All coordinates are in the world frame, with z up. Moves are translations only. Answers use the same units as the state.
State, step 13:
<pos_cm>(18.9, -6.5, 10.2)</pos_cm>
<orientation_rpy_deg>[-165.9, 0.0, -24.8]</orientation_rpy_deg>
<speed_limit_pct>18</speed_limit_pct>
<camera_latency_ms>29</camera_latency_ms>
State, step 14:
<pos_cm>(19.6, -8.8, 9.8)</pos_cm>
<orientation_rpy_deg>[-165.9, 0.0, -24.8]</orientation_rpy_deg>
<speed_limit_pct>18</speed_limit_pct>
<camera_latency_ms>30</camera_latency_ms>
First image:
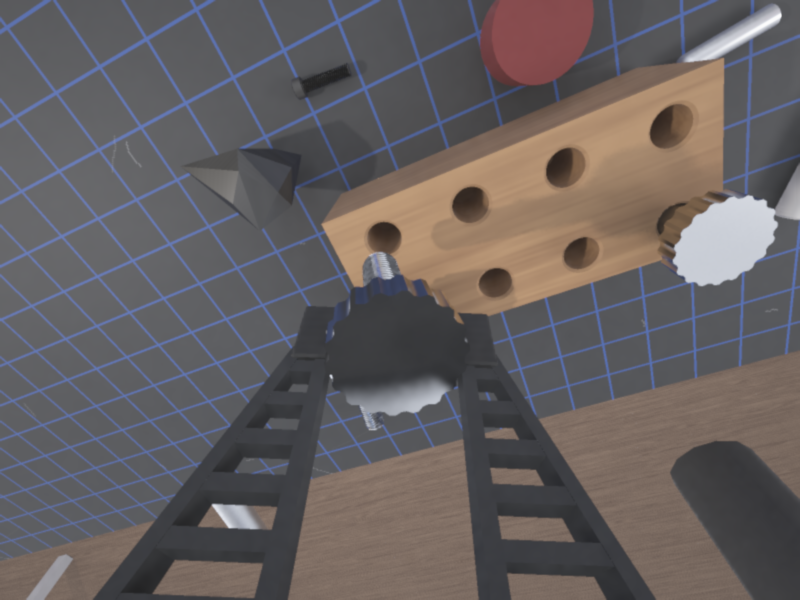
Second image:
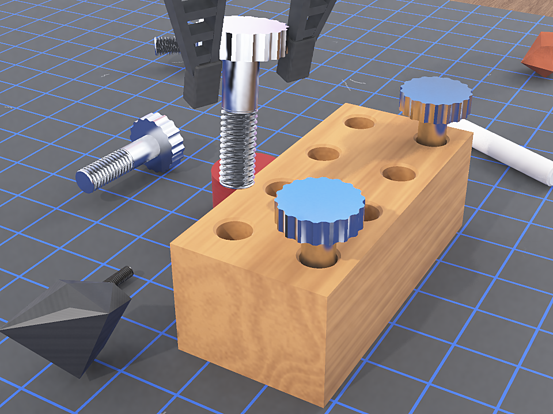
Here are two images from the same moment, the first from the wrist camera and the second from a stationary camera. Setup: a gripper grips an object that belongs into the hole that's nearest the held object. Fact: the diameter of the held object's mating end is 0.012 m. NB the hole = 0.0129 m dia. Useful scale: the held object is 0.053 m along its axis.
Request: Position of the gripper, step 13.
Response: (18.9, -6.5, 10.2)
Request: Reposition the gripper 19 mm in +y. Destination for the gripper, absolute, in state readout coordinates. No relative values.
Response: (19.6, -6.9, 9.8)
